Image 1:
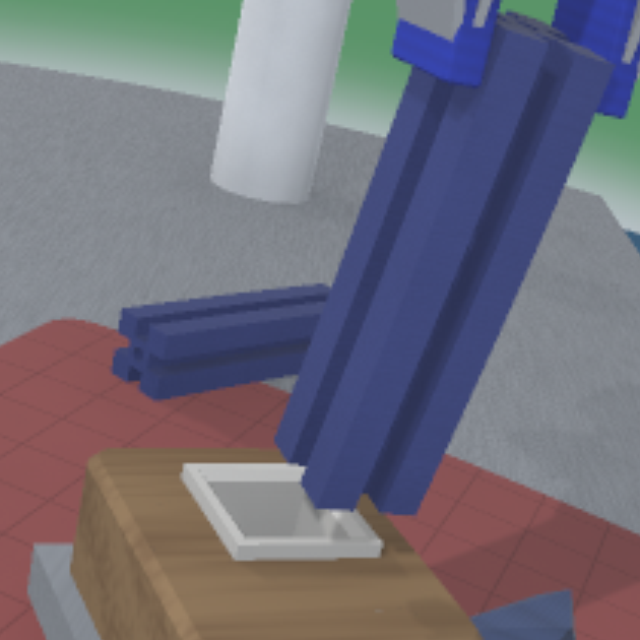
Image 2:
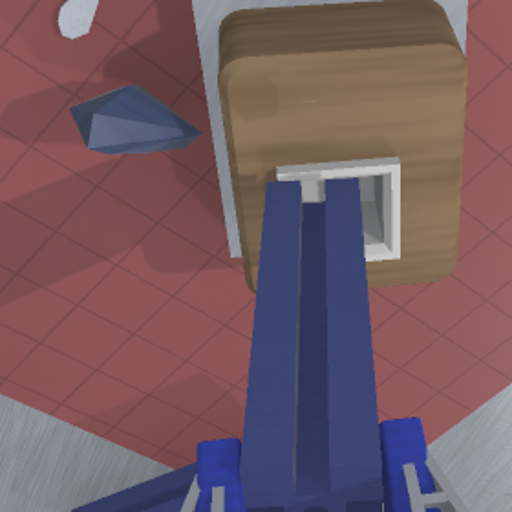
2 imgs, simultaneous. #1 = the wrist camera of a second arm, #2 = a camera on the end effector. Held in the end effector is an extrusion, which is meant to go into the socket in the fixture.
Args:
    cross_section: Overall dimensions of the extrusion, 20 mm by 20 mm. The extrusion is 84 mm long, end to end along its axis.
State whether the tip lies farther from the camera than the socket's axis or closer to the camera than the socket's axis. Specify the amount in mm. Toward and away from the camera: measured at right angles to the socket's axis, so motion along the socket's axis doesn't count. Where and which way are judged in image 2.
closer, 8 mm

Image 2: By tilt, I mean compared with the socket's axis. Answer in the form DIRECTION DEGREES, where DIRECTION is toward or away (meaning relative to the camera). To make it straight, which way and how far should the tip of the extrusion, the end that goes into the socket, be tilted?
toward 6

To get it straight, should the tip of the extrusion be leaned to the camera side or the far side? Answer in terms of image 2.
Lean it 6° to the camera side.

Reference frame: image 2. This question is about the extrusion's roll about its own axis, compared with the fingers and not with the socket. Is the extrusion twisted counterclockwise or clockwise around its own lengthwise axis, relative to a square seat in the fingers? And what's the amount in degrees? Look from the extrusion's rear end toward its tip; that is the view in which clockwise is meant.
0 degrees

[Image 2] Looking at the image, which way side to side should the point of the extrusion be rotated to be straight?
Left

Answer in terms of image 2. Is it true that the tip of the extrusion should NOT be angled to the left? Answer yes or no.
no
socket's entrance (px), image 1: (281, 501)
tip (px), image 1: (344, 477)
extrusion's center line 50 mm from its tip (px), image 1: (449, 222)
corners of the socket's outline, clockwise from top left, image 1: (210, 473), (309, 473), (355, 531), (250, 532)
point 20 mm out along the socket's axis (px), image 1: (306, 403)
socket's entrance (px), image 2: (341, 218)
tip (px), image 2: (315, 219)
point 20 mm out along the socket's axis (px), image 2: (350, 272)
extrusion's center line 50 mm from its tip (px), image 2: (315, 364)
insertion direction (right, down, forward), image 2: [-0.15, -0.63, 0.76]
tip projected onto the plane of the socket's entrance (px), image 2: (312, 194)
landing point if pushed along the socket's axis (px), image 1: (330, 524)

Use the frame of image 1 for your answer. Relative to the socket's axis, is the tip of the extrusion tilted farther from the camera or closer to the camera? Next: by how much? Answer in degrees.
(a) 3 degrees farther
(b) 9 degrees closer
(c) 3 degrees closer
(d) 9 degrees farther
a

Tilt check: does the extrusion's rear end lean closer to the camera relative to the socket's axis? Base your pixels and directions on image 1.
yes
